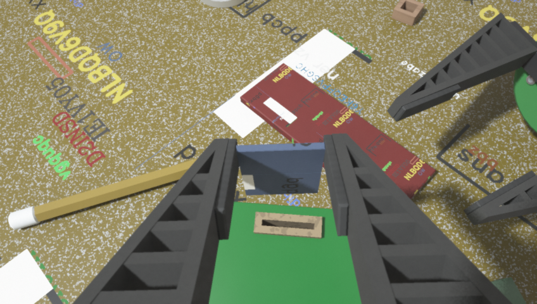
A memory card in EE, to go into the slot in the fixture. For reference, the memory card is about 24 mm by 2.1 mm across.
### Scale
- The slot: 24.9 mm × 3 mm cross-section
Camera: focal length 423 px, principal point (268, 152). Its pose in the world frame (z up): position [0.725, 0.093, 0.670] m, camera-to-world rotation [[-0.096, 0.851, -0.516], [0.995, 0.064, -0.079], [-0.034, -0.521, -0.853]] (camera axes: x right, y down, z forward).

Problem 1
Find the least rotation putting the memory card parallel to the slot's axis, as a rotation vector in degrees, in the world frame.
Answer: [0, 5, 0]
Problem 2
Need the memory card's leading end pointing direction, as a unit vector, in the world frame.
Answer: [-0.07, 0.00, -1.00]
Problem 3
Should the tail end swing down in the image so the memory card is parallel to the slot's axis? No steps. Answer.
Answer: yes
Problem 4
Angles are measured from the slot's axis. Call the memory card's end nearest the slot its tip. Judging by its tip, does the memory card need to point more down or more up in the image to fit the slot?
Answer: up
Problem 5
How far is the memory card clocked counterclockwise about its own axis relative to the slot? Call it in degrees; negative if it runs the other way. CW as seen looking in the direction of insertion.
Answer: 6
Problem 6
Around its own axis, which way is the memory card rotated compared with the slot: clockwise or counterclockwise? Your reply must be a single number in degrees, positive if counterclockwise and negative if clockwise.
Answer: 6
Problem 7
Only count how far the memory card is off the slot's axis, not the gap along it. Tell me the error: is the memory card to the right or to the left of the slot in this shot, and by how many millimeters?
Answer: To the left, 1.7 millimeters
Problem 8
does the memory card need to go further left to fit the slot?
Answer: no
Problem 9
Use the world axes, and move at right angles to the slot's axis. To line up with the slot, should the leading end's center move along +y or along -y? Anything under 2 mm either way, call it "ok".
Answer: ok
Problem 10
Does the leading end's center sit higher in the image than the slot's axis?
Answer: no
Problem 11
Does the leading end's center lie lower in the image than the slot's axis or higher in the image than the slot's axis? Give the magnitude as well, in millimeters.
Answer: lower, 2.6 mm
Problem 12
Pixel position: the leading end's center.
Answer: (281, 191)
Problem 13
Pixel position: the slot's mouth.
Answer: (288, 224)
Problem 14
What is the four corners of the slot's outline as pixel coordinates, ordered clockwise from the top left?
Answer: (262, 219), (314, 223), (314, 229), (261, 225)
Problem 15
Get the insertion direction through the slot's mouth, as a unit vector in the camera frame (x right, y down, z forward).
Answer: [0.05, 0.38, 0.92]
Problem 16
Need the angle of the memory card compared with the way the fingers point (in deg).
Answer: 57°
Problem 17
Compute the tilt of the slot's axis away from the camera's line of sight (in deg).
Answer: 13°
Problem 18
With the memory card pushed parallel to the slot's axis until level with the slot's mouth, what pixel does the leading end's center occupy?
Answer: (284, 229)
